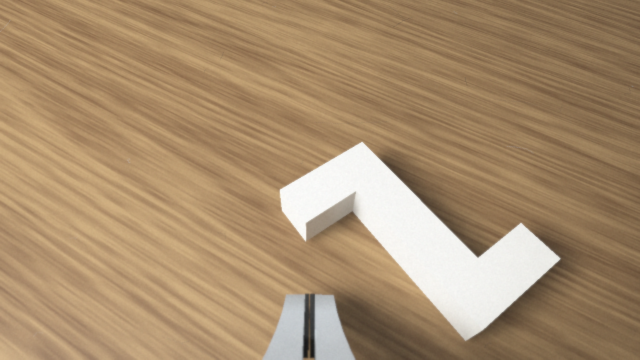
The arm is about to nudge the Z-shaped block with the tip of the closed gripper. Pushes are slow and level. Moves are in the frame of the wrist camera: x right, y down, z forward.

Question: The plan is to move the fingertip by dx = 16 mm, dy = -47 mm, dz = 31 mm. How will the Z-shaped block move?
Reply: It slides, and turns clockwise by about 25° (seen from above).

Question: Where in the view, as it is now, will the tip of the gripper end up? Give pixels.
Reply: [348, 172]
